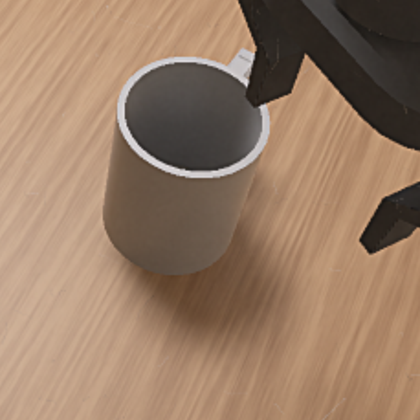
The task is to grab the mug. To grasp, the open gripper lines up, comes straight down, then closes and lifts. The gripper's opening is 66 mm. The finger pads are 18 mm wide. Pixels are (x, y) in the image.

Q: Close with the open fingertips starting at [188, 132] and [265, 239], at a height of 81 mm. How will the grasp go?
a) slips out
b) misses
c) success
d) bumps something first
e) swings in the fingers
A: c
